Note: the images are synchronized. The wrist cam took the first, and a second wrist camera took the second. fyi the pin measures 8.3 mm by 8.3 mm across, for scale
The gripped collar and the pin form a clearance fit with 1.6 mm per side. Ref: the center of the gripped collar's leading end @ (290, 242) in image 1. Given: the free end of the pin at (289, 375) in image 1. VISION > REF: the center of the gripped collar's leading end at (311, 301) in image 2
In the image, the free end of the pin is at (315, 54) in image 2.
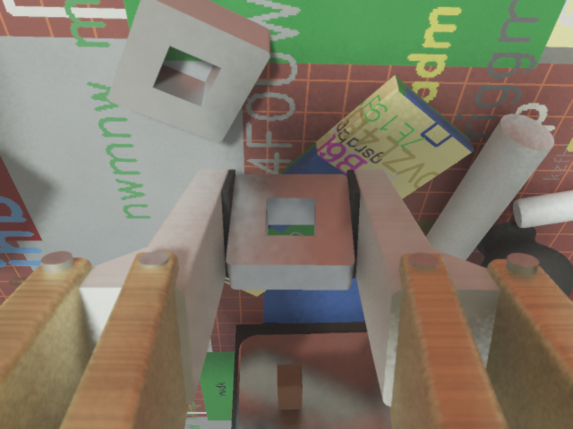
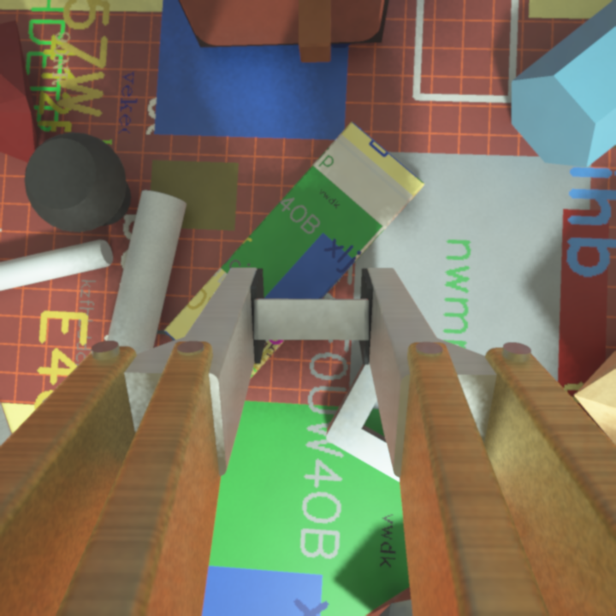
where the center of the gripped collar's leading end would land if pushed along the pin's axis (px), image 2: (312, 64)
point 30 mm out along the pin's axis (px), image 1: (288, 331)
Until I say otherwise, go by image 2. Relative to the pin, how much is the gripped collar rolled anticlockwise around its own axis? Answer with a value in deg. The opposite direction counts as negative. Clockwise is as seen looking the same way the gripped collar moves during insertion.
-2
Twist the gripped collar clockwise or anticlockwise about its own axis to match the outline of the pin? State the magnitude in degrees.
2° anticlockwise
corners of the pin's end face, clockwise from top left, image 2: (301, 47), (328, 46), (328, 61), (302, 62)
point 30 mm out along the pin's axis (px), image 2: (314, 165)
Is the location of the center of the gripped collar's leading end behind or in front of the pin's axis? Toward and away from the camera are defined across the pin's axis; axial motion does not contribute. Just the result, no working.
behind
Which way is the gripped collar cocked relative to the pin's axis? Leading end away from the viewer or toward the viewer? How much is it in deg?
0°
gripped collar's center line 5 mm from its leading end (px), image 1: (290, 229)
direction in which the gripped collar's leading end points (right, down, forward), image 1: [0.01, 0.66, 0.75]
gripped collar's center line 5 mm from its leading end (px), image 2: (311, 320)
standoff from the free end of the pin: 6.57 cm
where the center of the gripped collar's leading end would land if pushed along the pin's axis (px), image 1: (291, 362)
